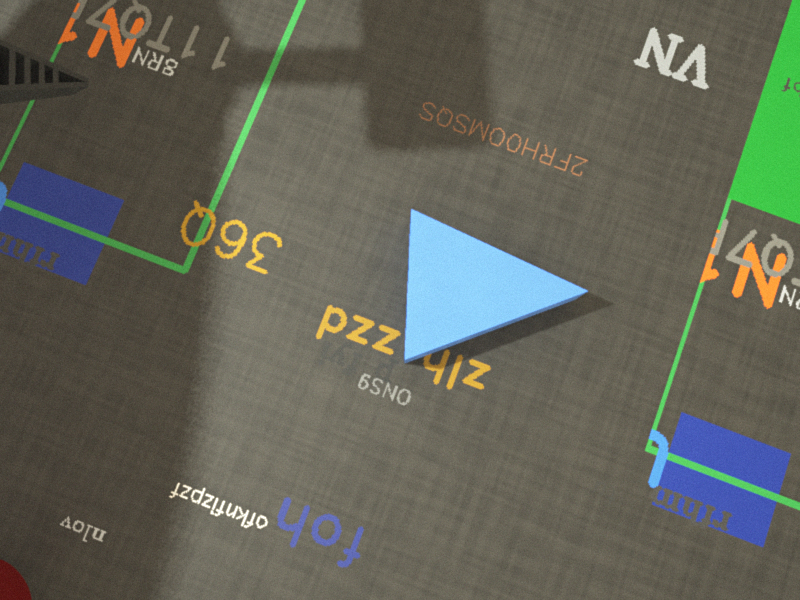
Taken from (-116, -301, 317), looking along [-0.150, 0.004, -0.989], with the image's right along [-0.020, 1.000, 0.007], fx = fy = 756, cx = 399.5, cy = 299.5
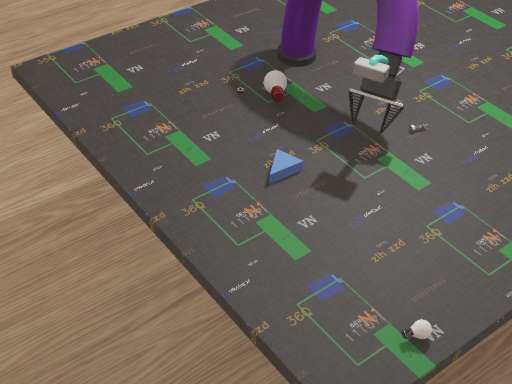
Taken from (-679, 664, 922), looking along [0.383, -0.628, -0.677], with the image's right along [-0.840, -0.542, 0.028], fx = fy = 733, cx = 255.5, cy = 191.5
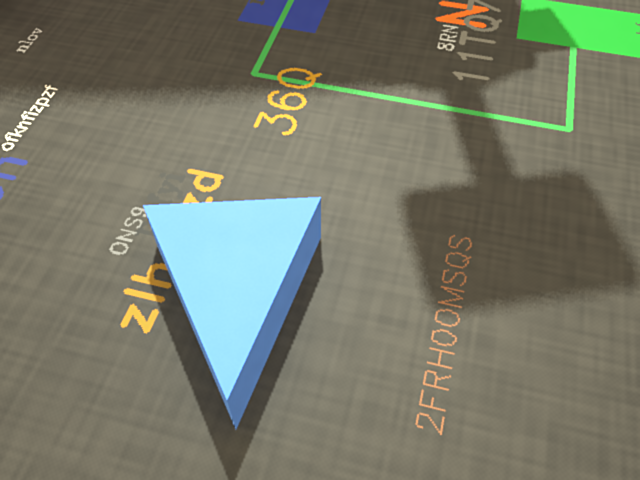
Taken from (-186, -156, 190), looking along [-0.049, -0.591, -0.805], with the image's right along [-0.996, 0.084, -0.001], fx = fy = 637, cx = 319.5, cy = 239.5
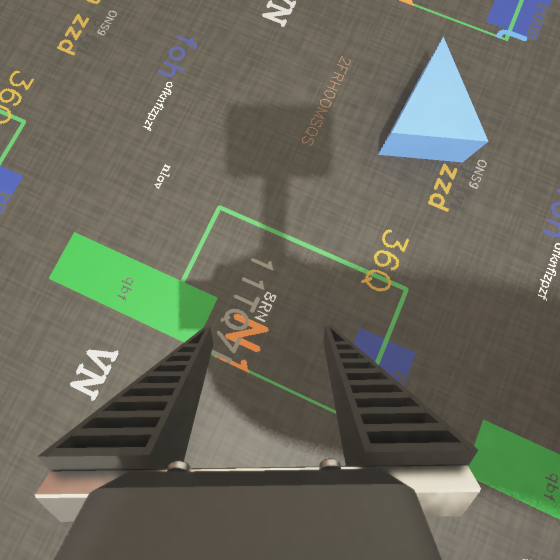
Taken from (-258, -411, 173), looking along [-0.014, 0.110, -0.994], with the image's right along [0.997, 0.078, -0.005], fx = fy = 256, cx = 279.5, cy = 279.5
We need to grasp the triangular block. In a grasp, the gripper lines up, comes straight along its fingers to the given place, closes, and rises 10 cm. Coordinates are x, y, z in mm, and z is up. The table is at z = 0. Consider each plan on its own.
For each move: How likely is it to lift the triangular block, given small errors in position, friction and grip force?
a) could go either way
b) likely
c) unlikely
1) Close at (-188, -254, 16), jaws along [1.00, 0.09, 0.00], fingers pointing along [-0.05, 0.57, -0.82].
c
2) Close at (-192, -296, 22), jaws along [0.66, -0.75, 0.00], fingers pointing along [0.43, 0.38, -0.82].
a
